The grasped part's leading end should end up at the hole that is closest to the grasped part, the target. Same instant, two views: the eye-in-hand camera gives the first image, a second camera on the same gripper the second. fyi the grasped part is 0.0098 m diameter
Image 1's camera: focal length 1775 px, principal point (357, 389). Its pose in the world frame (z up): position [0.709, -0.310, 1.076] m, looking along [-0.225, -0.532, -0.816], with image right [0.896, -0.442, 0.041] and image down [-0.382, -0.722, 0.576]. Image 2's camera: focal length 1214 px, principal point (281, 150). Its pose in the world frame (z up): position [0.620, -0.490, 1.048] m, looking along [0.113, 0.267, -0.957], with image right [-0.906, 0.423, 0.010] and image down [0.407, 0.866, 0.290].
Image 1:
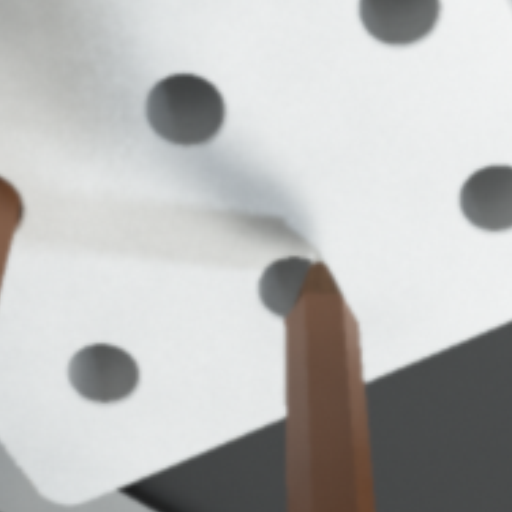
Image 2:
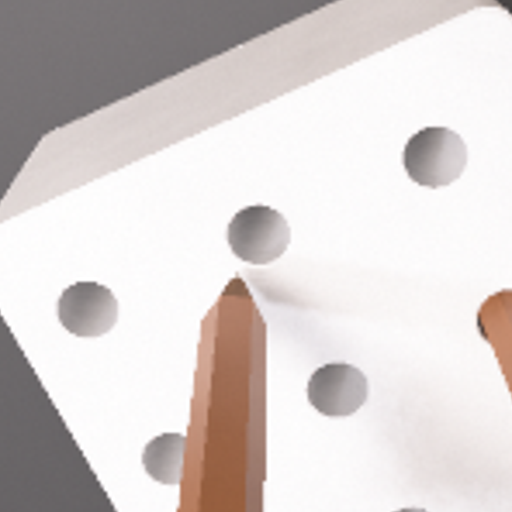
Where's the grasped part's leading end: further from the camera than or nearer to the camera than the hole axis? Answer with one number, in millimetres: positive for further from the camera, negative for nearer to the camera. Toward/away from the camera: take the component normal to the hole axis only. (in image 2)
6
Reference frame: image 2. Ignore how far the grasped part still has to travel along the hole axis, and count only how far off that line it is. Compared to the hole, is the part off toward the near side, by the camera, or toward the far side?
Toward the far side, 6 mm.
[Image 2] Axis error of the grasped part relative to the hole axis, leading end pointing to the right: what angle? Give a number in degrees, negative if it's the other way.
0.1
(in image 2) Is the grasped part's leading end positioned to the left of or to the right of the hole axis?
left
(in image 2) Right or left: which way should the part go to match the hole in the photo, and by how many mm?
Right, 3 mm
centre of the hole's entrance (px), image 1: (294, 289)
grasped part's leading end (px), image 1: (318, 254)
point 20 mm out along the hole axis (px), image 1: (296, 371)
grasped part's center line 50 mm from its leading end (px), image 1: (329, 473)
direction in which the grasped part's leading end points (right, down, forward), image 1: [-0.04, -0.56, 0.83]
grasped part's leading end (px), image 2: (237, 274)
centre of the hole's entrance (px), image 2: (258, 236)
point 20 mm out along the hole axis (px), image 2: (257, 285)
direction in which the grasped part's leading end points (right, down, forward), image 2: [-0.01, -0.31, 0.95]
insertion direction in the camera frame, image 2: [-0.01, -0.29, 0.96]
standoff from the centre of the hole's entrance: 1 mm
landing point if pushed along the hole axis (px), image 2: (237, 271)
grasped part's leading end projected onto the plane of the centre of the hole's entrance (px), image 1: (318, 250)
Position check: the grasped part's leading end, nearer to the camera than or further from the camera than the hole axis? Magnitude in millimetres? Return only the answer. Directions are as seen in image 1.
nearer, 6 mm
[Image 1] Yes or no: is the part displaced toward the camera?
Yes
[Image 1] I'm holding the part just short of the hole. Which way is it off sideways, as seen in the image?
Right.
